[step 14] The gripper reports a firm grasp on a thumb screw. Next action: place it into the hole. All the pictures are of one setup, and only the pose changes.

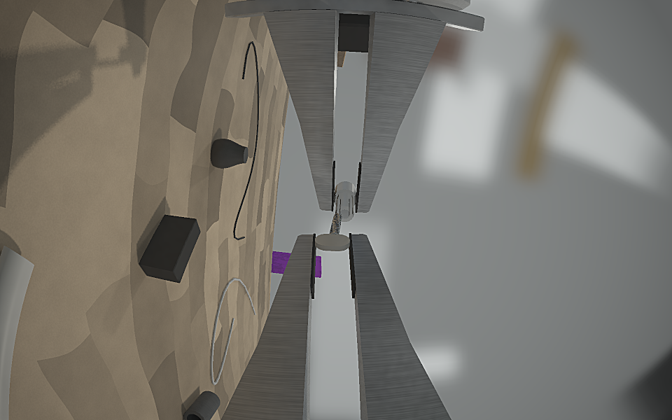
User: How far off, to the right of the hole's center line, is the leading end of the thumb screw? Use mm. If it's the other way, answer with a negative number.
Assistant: -2.9
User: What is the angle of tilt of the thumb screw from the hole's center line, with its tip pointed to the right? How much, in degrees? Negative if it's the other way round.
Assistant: +3
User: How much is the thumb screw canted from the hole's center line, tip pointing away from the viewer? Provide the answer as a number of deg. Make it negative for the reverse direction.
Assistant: +6
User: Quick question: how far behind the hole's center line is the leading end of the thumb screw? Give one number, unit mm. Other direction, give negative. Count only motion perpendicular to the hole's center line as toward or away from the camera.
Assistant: +1.5
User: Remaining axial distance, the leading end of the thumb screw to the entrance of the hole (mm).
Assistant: 0.4 mm

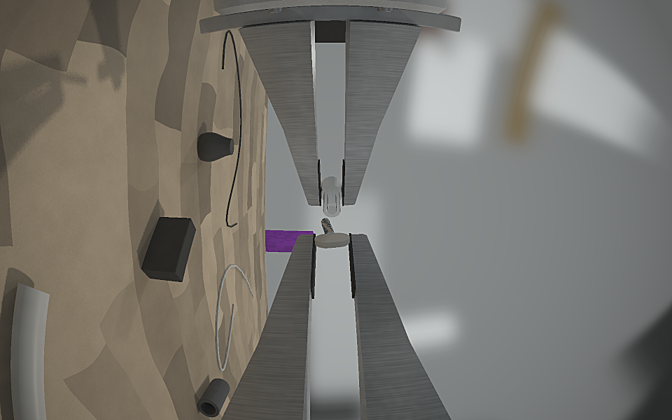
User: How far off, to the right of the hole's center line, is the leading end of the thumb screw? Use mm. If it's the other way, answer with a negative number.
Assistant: -3.2
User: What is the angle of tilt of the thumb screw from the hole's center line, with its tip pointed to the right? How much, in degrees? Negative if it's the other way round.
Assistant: -7
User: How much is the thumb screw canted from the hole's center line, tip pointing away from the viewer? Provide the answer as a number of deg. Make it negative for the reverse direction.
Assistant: +20
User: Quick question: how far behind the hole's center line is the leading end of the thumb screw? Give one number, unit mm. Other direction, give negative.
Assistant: +0.2
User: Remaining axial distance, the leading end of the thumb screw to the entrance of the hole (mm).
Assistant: 8.7 mm

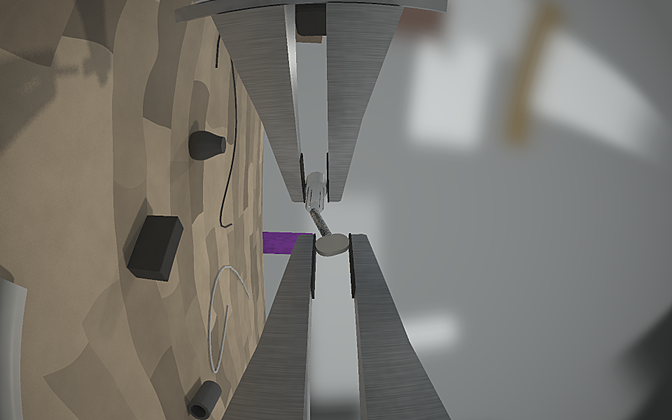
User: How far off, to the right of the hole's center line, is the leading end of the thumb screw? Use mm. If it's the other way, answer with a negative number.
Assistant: -0.3
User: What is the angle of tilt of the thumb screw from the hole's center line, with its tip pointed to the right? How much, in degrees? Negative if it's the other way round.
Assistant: -21
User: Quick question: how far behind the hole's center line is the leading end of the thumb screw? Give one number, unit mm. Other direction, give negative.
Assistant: -0.1
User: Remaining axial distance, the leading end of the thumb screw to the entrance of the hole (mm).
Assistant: 4.0 mm

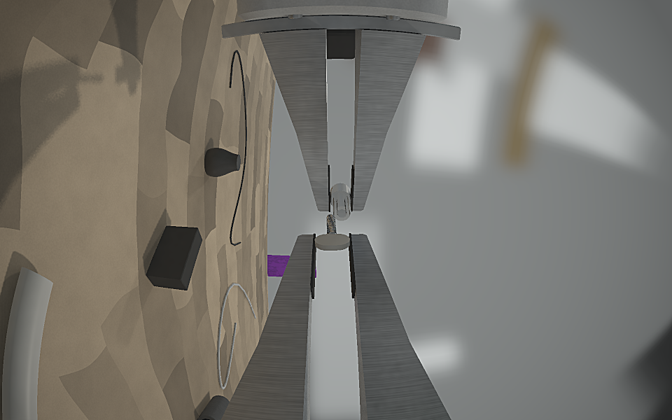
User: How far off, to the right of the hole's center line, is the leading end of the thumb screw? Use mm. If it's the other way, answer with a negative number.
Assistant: -5.3
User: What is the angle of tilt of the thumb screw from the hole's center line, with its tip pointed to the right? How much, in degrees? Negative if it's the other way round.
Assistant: -2
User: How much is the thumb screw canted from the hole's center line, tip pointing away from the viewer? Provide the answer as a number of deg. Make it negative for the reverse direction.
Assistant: +8
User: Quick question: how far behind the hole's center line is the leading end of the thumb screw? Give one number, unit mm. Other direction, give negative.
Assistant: -4.0
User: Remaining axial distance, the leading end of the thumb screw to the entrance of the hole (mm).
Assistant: 10.0 mm

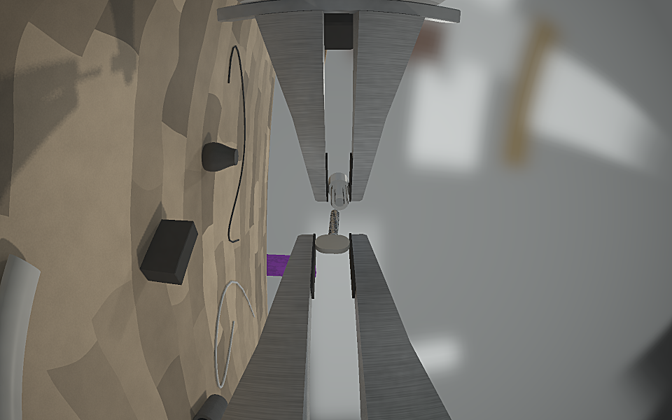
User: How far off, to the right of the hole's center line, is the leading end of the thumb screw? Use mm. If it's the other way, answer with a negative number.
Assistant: -2.4
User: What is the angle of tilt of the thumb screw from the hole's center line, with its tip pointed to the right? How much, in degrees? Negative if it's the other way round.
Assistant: +4
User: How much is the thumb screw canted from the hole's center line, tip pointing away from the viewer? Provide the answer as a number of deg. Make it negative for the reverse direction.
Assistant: 0
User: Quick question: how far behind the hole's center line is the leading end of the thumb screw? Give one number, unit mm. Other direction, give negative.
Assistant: +0.7
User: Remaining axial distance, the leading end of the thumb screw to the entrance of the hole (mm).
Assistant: 8.3 mm

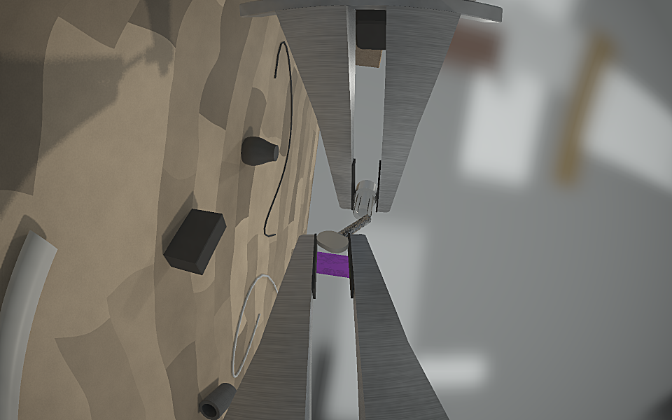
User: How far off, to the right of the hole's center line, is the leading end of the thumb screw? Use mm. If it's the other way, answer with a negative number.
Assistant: +3.0
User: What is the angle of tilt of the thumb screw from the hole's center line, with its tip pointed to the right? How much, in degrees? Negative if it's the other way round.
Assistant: +32
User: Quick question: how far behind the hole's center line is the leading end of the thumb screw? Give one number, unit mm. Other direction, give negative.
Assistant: +1.0
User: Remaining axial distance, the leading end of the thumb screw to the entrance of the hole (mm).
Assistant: 2.4 mm

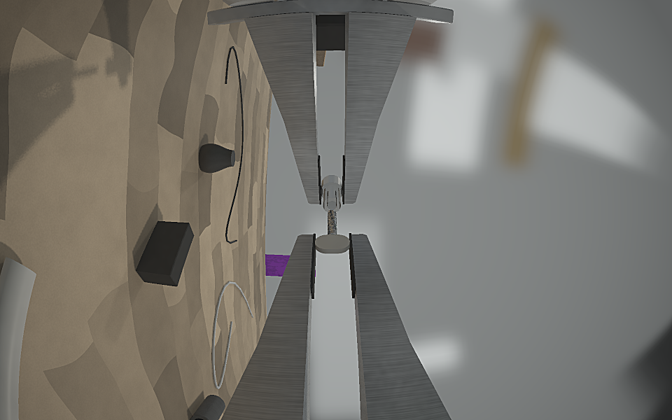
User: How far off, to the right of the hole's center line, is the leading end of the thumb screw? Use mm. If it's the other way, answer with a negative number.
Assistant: 0.0
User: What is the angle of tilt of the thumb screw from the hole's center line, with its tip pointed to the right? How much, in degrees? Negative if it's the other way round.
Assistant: 0
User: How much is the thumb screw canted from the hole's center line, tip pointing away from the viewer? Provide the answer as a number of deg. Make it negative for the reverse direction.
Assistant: 0
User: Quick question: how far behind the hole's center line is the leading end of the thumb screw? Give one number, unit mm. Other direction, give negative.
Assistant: 0.0
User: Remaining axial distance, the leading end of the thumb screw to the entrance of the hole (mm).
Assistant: 7.0 mm

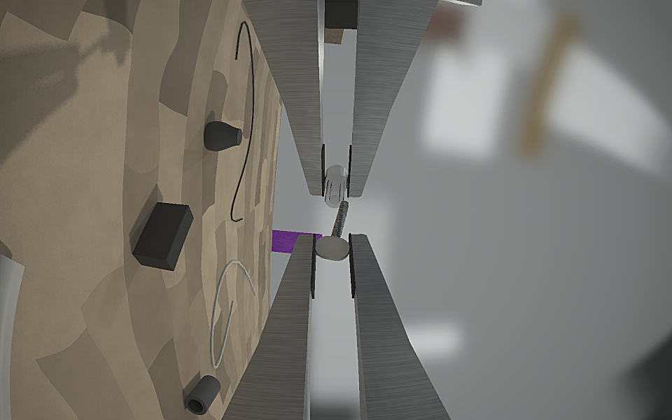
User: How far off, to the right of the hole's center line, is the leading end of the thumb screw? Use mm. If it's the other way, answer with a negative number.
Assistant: +4.8
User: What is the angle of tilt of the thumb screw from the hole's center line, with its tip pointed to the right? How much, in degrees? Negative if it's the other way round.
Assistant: +10
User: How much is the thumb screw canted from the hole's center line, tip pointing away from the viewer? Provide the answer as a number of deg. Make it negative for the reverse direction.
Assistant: -17
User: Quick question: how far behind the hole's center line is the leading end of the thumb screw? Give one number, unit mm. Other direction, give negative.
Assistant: +0.8
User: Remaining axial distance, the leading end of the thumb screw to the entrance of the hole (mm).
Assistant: 0.8 mm
